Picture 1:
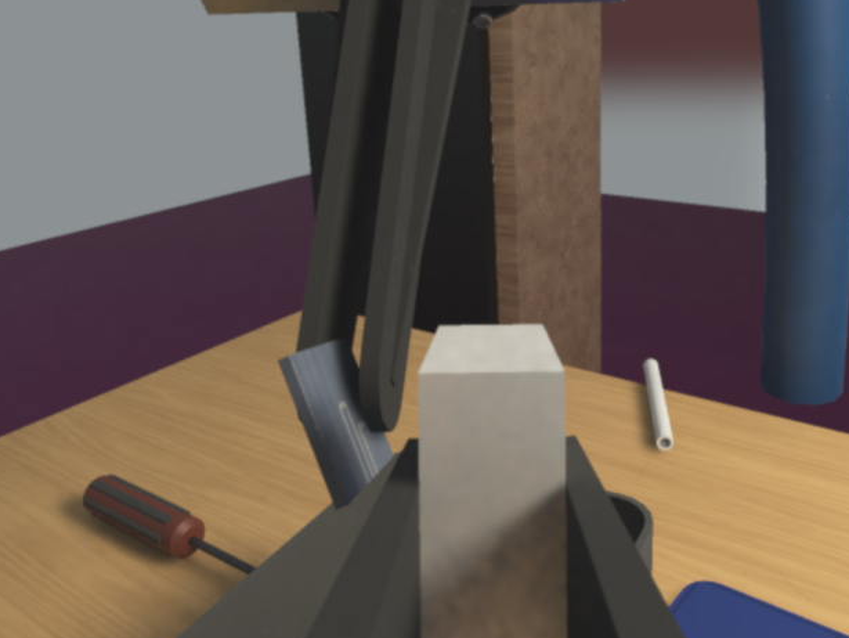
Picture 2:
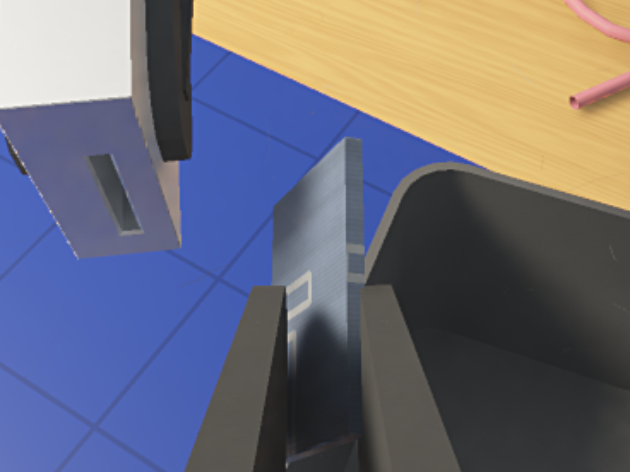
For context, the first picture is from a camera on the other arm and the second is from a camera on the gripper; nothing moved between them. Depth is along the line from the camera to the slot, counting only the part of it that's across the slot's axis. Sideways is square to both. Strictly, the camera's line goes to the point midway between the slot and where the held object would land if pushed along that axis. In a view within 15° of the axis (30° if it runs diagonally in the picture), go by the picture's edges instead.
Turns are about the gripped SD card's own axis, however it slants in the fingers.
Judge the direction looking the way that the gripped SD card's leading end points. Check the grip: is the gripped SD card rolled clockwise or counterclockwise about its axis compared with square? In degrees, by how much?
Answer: Clockwise, 21.8°
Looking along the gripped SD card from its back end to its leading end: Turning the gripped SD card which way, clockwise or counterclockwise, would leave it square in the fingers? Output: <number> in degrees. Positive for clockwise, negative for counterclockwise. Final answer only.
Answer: -21.8
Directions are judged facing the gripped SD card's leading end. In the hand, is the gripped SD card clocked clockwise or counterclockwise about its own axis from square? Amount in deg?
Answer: Counterclockwise, 21.8°
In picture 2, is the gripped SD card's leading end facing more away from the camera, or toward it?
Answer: Away
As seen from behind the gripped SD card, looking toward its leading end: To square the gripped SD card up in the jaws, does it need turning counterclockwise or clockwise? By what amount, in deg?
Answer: Counterclockwise, 21.8°
